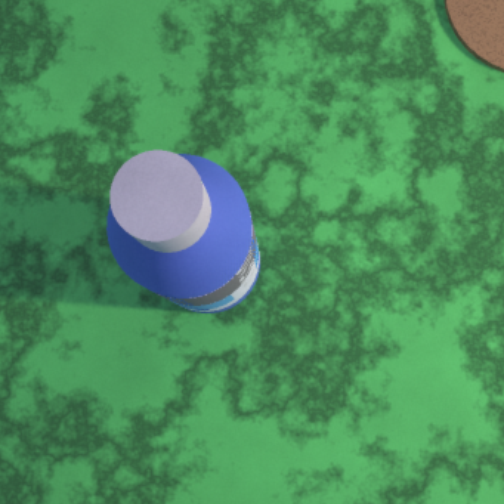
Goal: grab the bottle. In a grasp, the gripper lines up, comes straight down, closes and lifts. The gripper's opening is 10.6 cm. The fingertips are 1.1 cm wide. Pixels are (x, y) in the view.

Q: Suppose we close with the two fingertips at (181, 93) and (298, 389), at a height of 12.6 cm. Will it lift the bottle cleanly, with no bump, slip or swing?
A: No.
